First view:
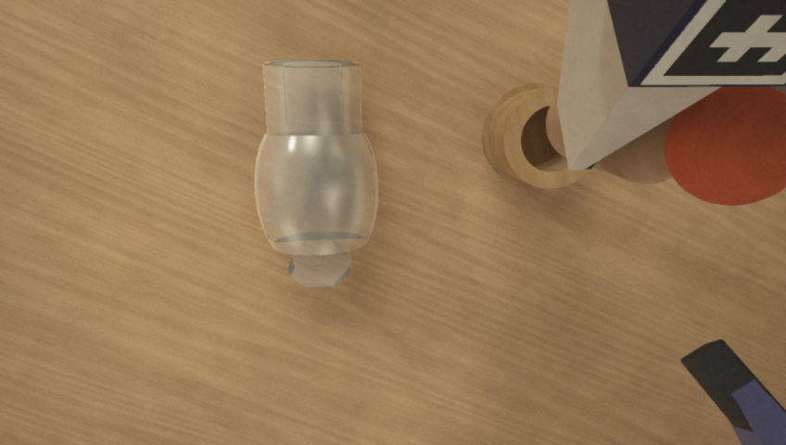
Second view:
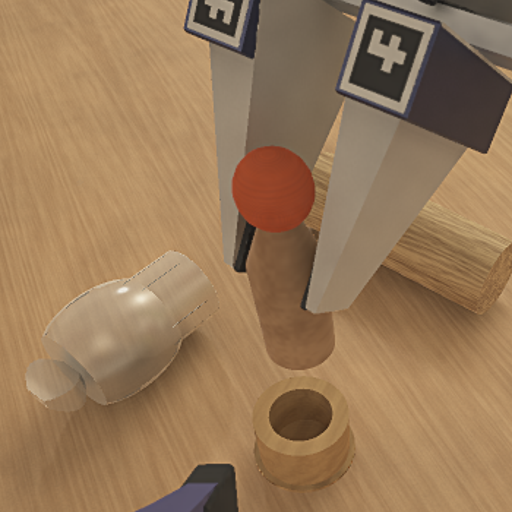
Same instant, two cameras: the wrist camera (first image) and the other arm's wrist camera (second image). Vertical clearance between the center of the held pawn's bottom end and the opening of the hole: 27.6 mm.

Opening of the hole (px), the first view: (553, 138)
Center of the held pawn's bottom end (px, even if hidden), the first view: (584, 120)
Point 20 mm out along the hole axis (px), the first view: (580, 143)
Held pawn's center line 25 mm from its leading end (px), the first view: (634, 128)
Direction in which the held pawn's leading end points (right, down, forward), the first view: [-0.05, -0.26, 0.96]
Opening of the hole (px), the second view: (300, 414)
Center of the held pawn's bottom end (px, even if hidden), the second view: (300, 343)
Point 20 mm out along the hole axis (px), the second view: (295, 376)
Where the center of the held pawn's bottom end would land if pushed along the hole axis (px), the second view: (306, 397)
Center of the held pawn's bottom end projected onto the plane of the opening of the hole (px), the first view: (546, 118)
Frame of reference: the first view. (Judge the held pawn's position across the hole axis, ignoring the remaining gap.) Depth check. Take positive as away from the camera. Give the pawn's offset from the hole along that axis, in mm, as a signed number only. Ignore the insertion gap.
-3
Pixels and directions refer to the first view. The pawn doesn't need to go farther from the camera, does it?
Yes, it does.
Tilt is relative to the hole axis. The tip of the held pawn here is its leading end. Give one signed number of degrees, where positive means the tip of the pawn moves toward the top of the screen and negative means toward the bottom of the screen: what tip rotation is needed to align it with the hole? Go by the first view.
-2.7
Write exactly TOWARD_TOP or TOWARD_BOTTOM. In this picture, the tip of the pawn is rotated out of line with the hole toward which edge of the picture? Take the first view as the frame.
TOWARD_TOP
